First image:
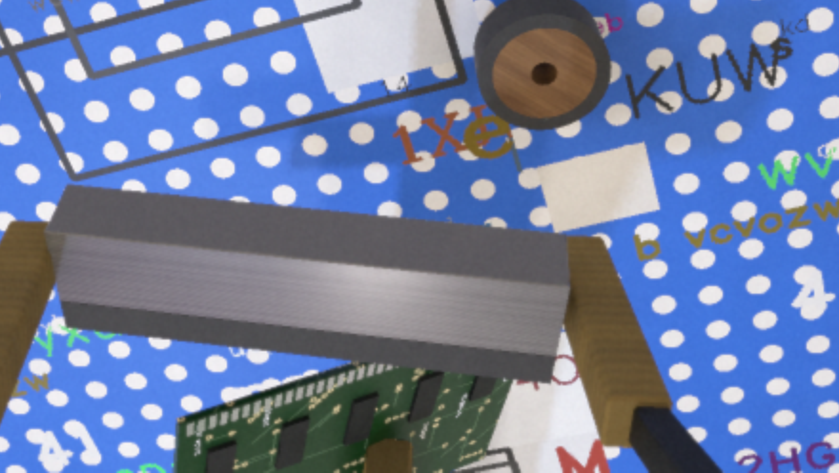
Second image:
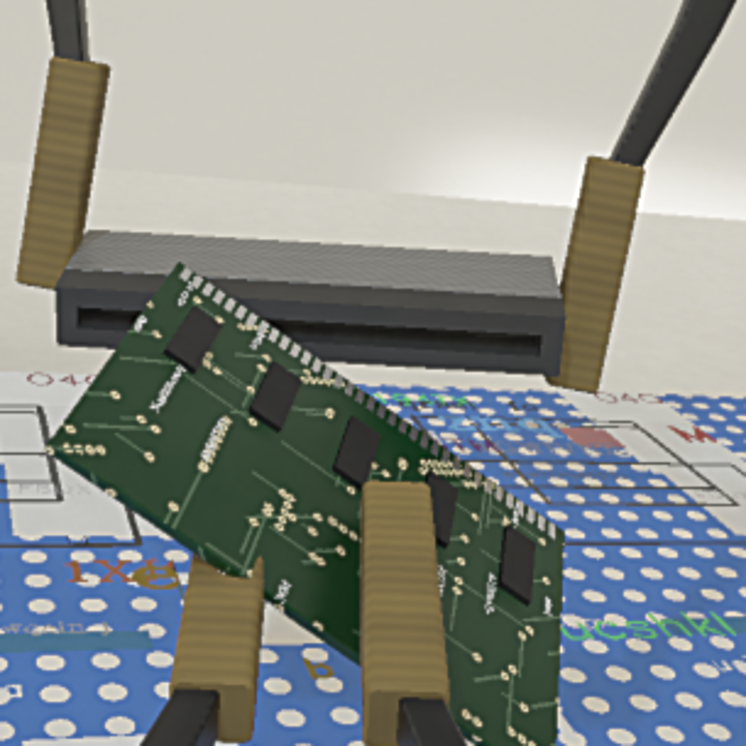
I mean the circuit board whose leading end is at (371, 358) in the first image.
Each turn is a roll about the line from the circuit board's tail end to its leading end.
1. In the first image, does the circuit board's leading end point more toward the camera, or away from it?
Toward
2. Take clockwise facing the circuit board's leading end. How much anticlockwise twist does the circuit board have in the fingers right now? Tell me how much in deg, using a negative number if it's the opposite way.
32
